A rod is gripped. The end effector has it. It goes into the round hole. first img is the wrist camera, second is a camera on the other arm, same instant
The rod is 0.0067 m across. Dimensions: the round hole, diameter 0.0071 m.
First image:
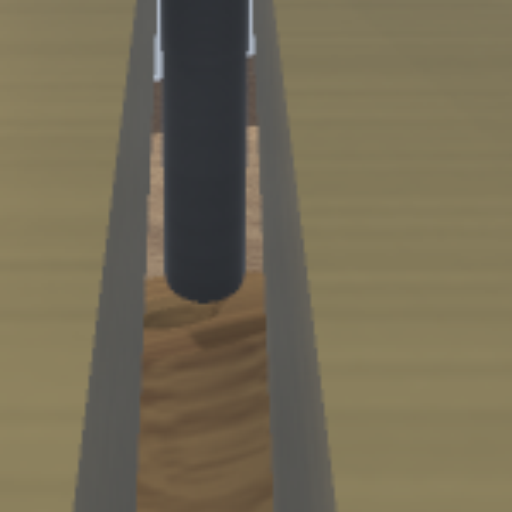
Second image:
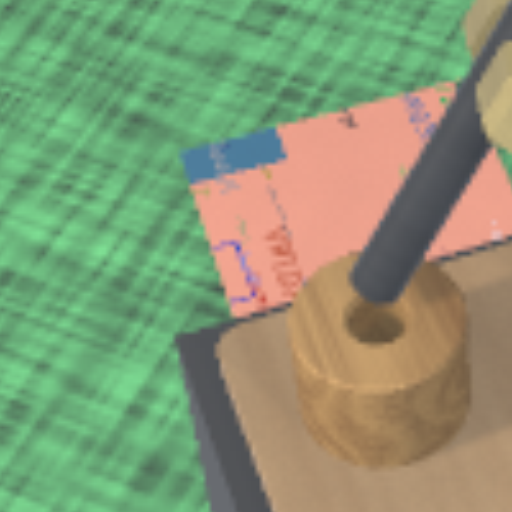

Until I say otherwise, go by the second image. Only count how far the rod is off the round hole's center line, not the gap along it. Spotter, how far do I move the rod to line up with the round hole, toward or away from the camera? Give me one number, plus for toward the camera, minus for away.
+2.8 mm
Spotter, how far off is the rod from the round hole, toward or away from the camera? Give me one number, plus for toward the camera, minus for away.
-2.8 mm
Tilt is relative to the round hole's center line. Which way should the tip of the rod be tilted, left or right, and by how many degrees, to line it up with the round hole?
Right, 28.3 degrees
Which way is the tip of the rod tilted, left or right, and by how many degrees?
Left, 28.3 degrees
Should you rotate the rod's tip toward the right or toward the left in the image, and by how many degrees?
Toward the right, 28.3°
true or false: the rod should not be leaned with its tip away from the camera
false
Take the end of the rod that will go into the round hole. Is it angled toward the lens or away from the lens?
Toward the lens
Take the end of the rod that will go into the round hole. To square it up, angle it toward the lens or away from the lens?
Away from the lens
